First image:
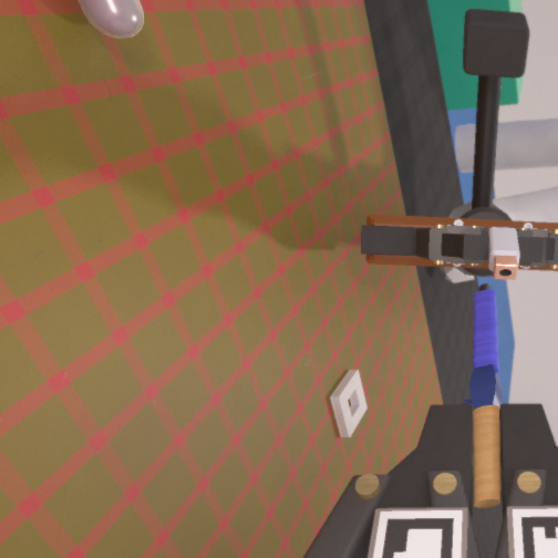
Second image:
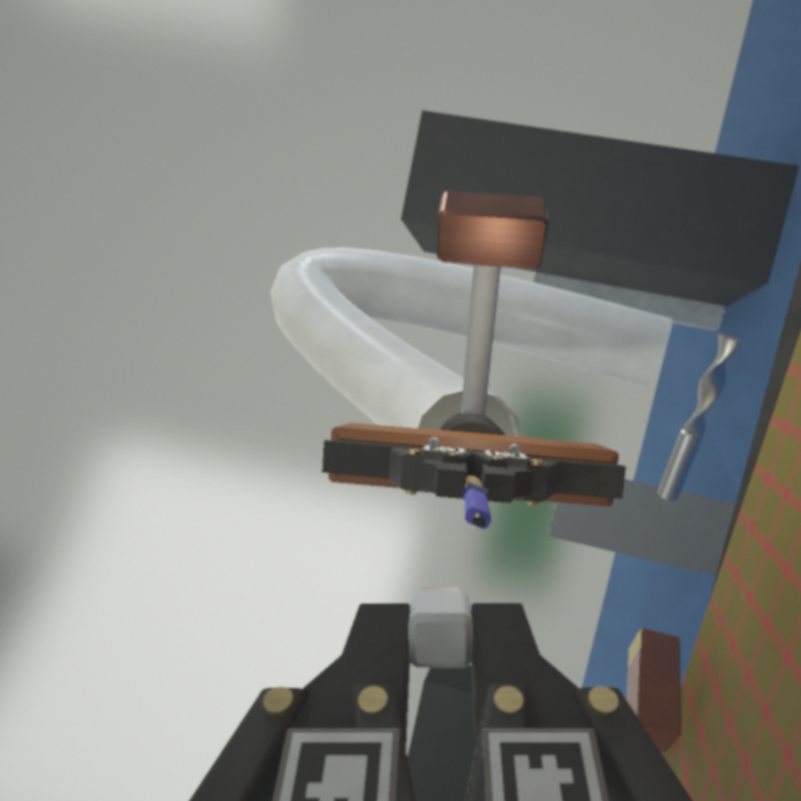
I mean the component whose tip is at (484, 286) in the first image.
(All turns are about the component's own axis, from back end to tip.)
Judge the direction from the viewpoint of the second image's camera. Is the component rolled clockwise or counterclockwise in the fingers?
clockwise
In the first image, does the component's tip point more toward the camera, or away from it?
away
